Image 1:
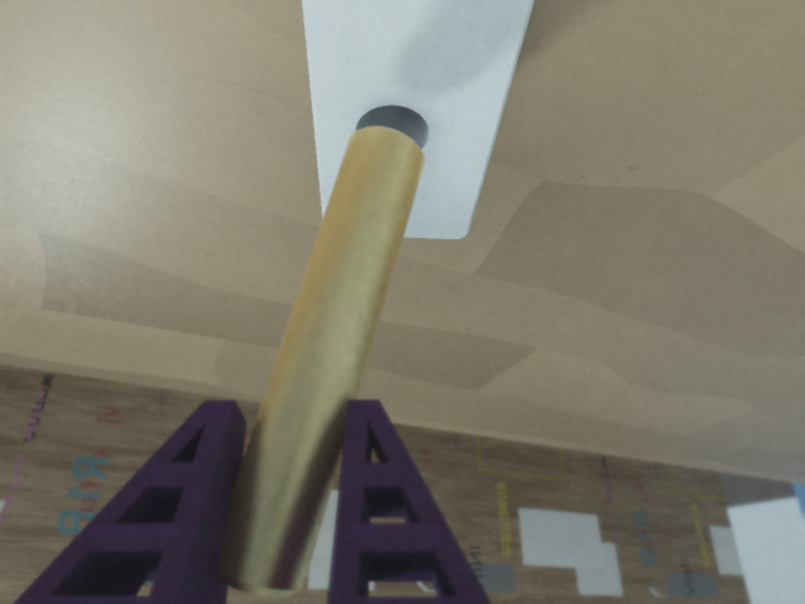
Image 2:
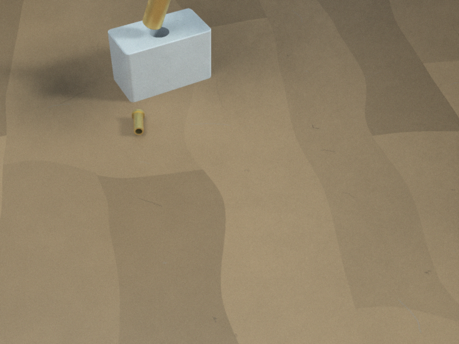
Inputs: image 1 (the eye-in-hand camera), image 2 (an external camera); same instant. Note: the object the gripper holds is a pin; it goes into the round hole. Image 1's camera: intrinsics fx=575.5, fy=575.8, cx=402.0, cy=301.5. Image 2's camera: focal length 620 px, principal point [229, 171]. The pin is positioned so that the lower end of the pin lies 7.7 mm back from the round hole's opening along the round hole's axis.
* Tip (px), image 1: [389, 145]
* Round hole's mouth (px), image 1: [392, 133]
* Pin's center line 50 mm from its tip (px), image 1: [294, 452]
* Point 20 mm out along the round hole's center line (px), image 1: [390, 226]
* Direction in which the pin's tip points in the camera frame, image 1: [0.26, -0.93, 0.27]
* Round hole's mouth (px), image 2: [159, 32]
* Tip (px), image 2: [151, 24]
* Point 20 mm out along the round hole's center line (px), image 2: [157, 4]
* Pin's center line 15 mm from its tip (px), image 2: [157, 5]
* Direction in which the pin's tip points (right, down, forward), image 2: [-0.34, 0.59, 0.73]
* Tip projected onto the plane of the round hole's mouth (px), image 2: [152, 34]
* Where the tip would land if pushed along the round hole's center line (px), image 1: [389, 111]

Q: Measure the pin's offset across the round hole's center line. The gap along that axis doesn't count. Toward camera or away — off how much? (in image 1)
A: 5.1 mm toward the camera.

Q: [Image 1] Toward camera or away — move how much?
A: 5.1 mm away from the camera.

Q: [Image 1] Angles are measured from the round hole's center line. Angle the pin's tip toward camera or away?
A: away

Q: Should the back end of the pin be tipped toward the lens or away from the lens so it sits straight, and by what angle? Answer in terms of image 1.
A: Toward the lens, 13°

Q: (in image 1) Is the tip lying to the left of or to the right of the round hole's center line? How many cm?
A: Left, 0.05 cm

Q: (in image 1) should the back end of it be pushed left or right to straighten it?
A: right

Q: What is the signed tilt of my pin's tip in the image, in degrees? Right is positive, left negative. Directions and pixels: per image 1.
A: 14°
